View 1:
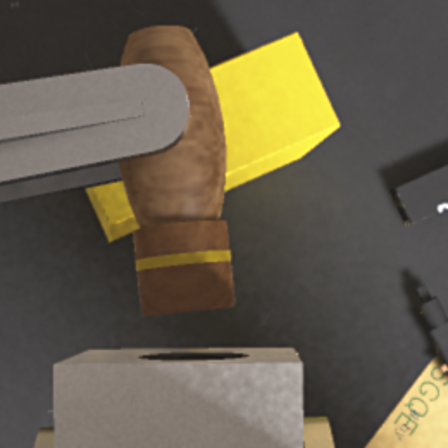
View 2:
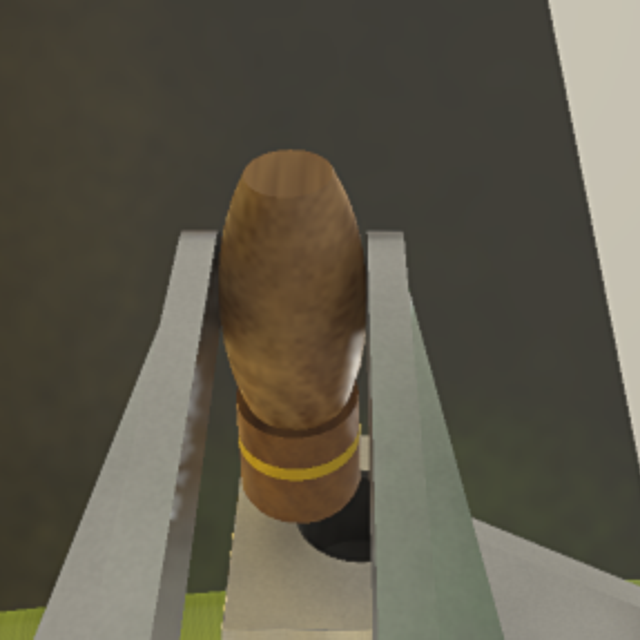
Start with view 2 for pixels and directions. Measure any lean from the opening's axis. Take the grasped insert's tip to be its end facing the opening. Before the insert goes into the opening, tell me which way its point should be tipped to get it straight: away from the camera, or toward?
Toward
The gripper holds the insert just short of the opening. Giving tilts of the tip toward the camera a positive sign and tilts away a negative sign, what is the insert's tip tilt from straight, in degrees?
-5°
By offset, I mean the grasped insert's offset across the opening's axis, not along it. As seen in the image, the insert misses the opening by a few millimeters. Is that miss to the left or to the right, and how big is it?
To the left, 9.1 mm
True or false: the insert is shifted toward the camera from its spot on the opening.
True
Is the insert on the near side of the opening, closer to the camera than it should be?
Yes
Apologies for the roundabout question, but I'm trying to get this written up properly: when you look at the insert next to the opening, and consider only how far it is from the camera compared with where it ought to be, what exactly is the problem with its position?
It's too close to the camera
